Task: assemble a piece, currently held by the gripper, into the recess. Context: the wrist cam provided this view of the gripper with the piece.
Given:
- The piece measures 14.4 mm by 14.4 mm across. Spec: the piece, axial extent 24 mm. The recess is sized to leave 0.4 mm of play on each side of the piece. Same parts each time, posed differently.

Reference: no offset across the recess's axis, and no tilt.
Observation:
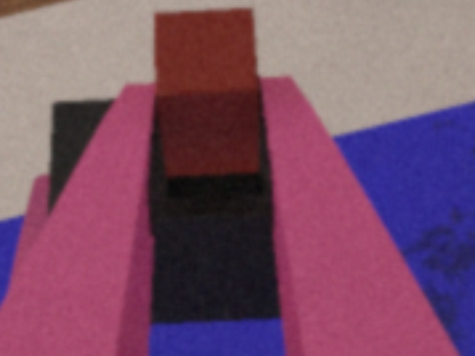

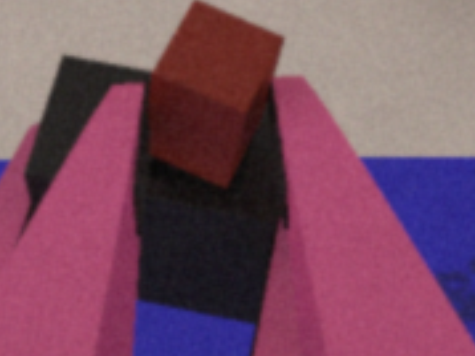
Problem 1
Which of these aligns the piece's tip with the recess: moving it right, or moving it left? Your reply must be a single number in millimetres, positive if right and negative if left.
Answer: 0.1
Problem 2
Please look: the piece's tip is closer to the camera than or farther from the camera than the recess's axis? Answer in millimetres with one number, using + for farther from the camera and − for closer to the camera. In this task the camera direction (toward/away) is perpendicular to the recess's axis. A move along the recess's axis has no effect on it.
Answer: -0.1
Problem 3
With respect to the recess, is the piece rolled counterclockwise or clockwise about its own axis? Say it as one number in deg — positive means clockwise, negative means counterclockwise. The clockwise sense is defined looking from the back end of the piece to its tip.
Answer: 13
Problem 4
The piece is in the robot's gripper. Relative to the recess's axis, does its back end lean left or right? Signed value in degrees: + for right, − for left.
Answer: 4
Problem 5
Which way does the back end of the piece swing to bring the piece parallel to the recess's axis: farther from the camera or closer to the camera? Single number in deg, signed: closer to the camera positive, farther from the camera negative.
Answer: -1
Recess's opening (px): [202, 145]
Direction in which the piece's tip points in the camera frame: [-0.10, 0.49, 0.87]

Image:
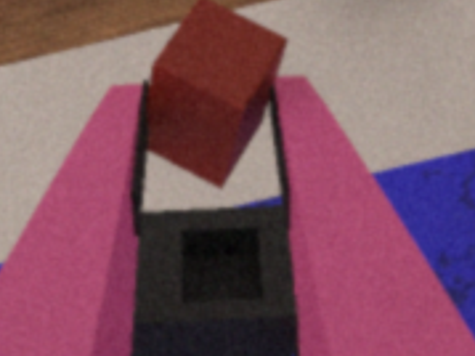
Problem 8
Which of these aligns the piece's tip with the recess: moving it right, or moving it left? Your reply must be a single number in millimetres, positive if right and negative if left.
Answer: 1.6
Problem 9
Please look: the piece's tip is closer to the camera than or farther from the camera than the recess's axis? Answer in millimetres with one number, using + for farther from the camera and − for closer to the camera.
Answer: 2.0
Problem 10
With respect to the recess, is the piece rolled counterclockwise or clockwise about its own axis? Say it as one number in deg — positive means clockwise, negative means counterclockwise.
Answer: 30
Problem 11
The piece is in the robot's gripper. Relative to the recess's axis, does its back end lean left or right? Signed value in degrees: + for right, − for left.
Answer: 9
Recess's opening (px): [221, 264]
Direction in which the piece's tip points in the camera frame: [-0.12, 0.51, 0.85]
